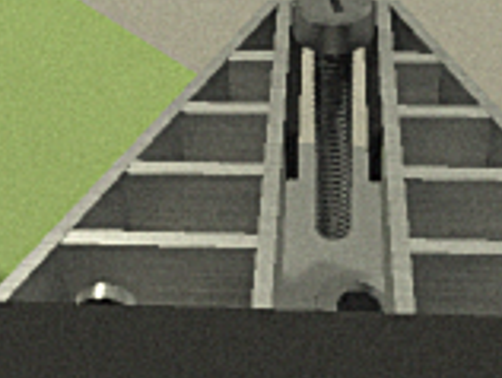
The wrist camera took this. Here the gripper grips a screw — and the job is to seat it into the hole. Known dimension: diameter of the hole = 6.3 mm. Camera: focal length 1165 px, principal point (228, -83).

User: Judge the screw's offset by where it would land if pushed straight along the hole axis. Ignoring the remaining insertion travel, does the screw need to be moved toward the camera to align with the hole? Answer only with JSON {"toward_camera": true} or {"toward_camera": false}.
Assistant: {"toward_camera": true}
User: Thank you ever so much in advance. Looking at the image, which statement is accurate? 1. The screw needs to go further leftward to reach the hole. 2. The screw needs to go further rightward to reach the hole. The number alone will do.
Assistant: 2
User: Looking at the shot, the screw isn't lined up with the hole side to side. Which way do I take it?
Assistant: Right
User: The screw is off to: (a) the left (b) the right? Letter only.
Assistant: a
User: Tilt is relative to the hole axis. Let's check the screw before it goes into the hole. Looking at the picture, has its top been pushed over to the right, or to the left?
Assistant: Left
